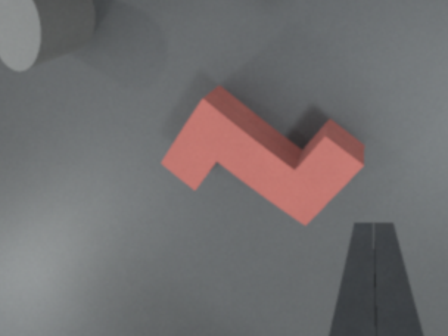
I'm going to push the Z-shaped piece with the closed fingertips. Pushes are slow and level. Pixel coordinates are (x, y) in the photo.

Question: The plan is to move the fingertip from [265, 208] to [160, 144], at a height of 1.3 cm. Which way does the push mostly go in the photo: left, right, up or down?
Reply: left

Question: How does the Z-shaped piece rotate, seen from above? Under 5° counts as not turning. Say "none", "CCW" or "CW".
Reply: CW
